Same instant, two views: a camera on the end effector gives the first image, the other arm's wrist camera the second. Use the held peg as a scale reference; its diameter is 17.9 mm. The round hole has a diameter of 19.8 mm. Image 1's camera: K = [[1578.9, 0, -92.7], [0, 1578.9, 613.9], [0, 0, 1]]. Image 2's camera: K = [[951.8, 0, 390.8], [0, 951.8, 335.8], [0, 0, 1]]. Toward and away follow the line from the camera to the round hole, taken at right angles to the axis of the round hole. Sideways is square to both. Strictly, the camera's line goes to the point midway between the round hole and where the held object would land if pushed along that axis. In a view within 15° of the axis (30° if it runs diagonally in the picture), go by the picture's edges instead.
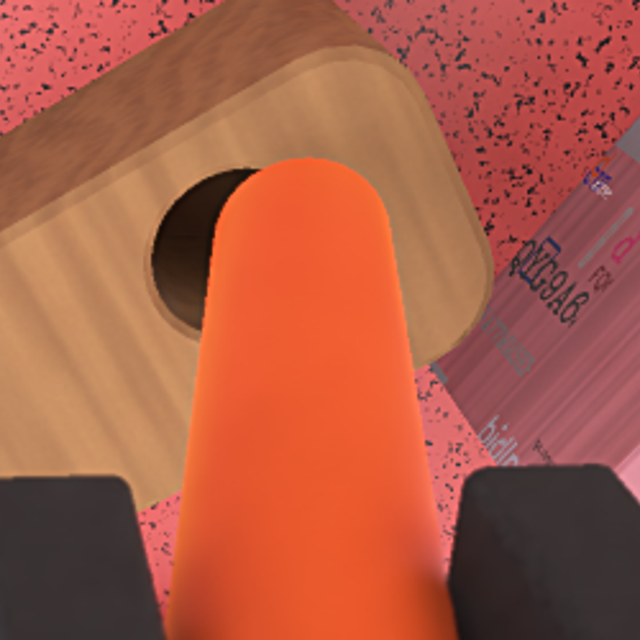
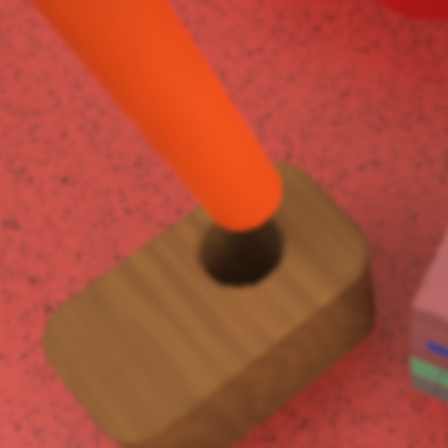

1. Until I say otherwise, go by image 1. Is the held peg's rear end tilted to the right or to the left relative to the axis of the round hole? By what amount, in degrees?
9 degrees left
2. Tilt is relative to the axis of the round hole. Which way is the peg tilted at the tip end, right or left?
Right
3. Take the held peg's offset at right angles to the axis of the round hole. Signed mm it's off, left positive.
-6.3 mm
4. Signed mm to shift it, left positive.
6.3 mm
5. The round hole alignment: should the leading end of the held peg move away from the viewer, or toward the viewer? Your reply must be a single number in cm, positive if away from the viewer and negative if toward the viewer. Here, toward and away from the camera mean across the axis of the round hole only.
0.31
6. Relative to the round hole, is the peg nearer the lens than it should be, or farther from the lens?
Nearer
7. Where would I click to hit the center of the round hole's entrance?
(239, 257)
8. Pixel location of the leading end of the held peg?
(300, 243)
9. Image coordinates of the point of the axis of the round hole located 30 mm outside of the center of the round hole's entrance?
(290, 359)
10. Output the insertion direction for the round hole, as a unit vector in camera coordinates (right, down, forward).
[0.01, -0.52, 0.85]
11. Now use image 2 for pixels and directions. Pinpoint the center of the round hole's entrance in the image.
(240, 247)
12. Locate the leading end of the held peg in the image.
(243, 194)
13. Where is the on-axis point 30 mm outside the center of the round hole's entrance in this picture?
(216, 179)
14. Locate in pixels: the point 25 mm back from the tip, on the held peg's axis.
(200, 134)
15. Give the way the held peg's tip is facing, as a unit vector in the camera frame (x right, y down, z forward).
[0.21, 0.34, 0.92]
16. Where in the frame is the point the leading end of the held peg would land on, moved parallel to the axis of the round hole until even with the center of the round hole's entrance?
(253, 222)
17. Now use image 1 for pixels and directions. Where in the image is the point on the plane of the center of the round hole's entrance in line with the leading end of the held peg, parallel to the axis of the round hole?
(277, 205)
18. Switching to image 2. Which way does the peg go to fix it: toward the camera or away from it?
Toward the camera, 5.3 mm.
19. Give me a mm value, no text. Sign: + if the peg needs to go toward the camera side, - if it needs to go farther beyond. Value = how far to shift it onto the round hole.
5.3
